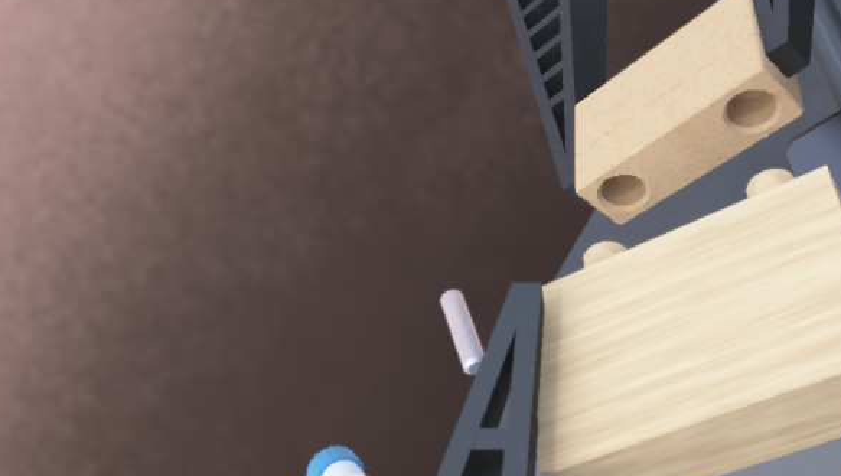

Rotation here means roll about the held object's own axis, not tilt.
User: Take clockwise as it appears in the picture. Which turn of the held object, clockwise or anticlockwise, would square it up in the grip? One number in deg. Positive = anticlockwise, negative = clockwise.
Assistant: -27.6
